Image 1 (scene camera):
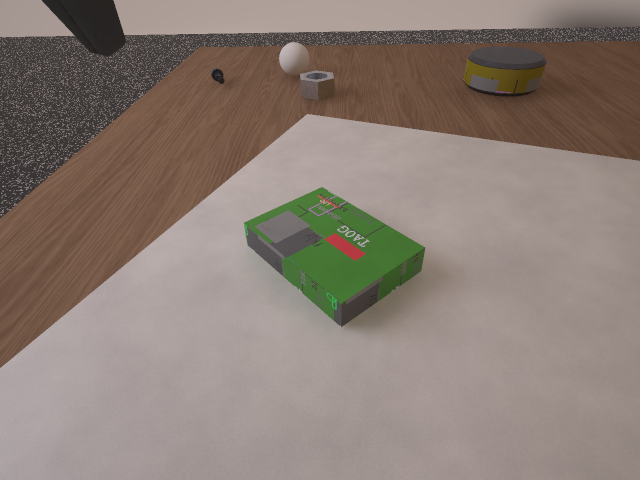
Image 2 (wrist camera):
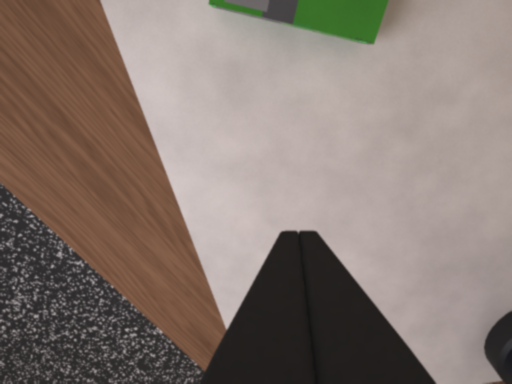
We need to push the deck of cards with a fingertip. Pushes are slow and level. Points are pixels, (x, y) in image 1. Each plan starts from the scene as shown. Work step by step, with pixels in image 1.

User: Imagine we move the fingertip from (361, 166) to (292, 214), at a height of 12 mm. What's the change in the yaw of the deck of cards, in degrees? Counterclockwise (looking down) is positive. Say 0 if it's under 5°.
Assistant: Center of mass: (330, 246)
Looking along the push, its line passes 37 mm right of the center of mass.
Pushing on the right turns it counterclockwise.
Answer: 28

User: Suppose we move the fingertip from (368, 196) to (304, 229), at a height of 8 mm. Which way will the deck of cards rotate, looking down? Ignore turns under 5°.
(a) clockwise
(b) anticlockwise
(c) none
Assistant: Center of mass: (330, 246)
Looking along the push, its line passes 25 mm right of the center of mass.
Pushing on the right turns it counterclockwise.
Answer: b
